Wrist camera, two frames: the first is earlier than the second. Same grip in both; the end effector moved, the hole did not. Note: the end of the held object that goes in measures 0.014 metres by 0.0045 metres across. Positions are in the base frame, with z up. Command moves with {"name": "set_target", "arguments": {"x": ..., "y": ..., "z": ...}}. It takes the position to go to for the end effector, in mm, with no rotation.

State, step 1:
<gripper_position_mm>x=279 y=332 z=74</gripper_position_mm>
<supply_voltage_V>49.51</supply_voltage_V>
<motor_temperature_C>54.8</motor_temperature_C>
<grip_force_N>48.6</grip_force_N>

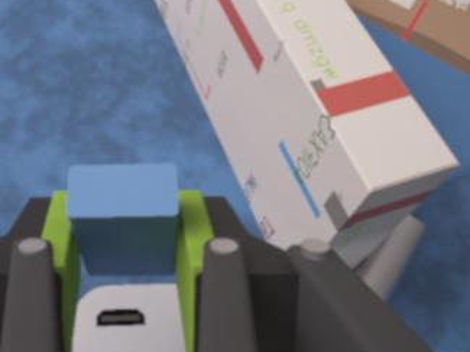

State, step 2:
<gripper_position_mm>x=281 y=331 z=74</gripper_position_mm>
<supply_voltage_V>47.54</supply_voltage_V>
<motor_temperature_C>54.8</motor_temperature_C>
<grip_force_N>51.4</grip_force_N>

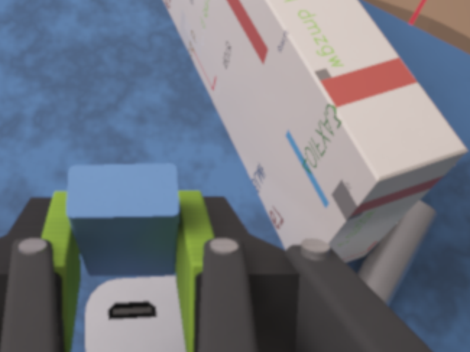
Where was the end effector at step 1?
x=279 y=332 z=74
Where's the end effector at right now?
x=281 y=331 z=74
